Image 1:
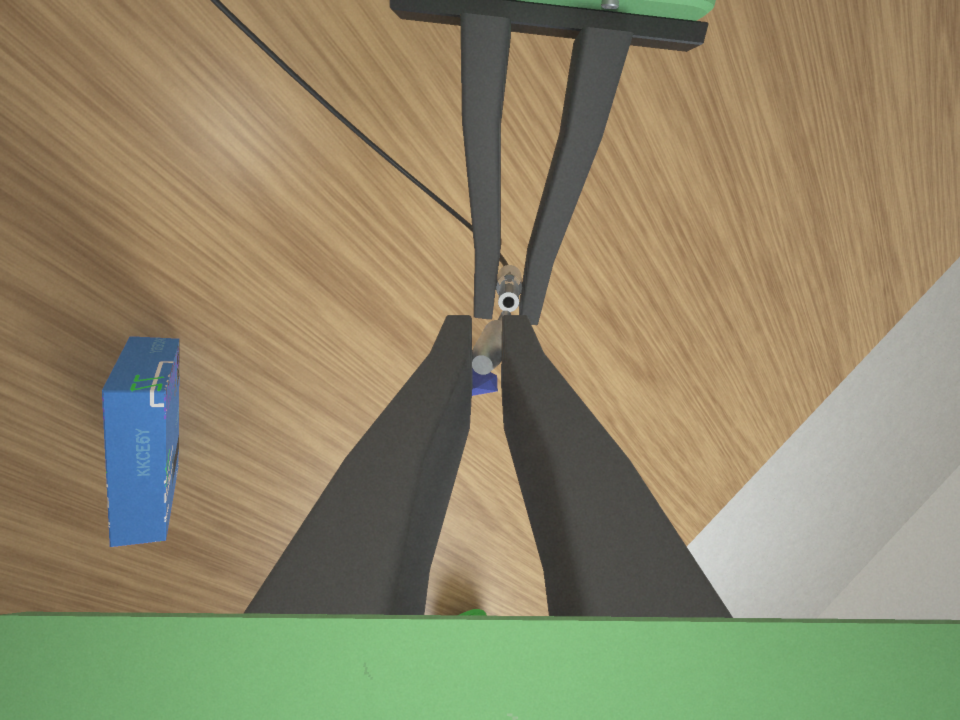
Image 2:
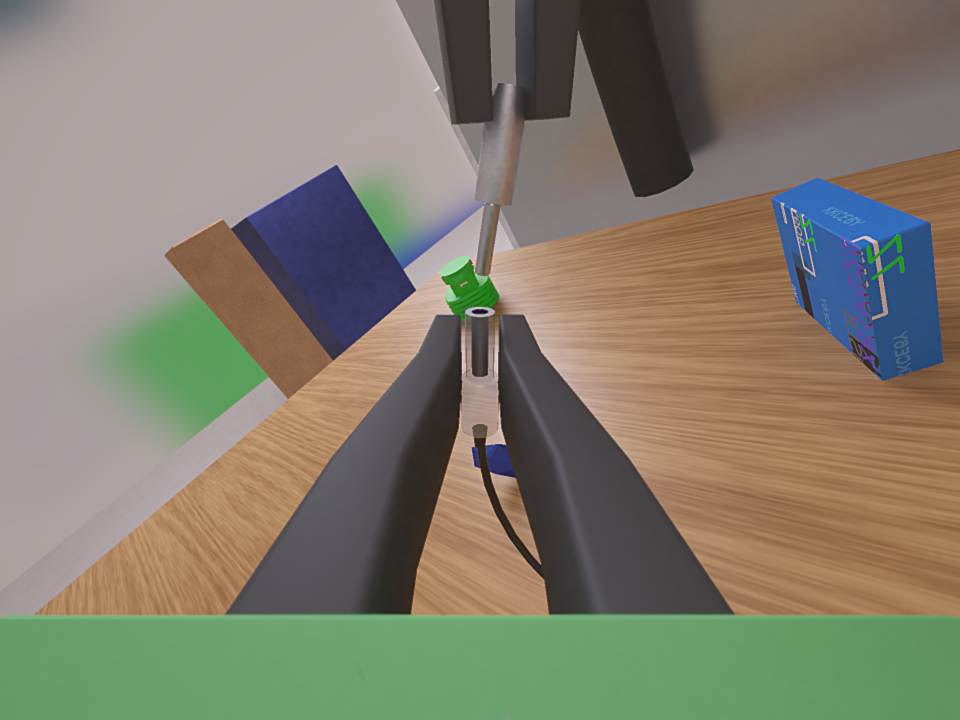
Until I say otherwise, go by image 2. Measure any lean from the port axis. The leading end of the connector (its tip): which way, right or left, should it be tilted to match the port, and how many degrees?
Right, 8°
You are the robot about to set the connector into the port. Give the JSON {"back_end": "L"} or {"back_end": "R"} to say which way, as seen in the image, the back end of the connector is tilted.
{"back_end": "R"}
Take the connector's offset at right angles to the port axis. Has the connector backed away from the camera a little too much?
Yes
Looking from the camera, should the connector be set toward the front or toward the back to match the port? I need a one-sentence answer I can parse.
It should be set toward the front.
